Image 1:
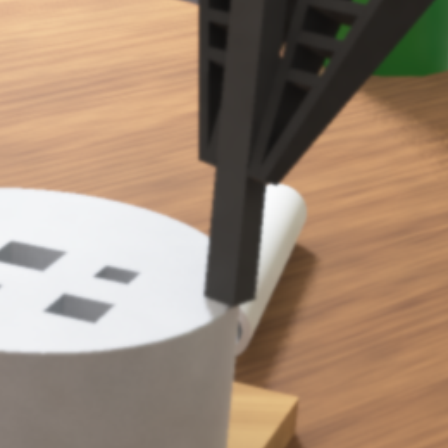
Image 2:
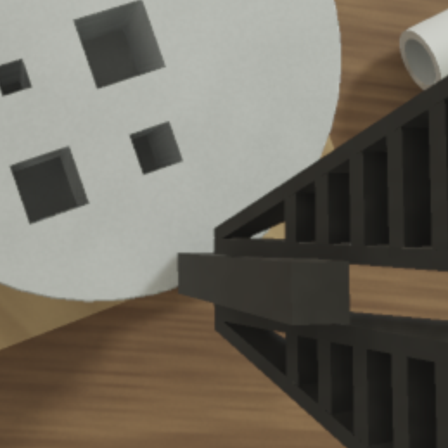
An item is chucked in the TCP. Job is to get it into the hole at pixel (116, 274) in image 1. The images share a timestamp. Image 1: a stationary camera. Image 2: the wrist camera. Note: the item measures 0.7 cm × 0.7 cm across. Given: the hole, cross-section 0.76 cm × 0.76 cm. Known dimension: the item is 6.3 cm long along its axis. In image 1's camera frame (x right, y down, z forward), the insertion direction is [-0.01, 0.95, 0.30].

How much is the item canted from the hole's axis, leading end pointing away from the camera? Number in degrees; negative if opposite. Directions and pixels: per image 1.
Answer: -2
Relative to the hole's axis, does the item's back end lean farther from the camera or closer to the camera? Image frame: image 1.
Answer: Farther
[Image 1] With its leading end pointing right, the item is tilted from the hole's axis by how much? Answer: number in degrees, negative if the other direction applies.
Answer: -1
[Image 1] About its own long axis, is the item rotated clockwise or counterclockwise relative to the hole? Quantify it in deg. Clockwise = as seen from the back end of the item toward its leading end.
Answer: 19° clockwise
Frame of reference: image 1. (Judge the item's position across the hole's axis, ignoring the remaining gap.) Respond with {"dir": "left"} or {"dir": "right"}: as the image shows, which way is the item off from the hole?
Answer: {"dir": "right"}
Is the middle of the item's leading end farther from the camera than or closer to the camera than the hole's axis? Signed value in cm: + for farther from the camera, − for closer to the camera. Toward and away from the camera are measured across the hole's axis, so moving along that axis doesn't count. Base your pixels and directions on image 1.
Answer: -0.75
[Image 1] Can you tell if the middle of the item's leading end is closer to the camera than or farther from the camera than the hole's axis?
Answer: Closer
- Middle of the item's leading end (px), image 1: (229, 298)
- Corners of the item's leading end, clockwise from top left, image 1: (203, 296), (225, 289), (255, 299), (233, 307)
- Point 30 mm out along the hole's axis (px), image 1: (126, 130)
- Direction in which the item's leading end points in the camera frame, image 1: [-0.03, 0.96, 0.27]
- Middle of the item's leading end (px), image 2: (197, 272)
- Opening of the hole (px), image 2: (156, 147)
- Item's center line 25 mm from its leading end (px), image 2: (234, 278)
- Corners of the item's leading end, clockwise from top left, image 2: (177, 252), (216, 252), (217, 292), (177, 293)
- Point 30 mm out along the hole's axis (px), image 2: (187, 132)
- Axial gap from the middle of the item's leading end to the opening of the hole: 0.03 cm
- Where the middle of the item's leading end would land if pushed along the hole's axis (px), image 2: (197, 272)
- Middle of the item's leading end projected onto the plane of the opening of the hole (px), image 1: (229, 299)
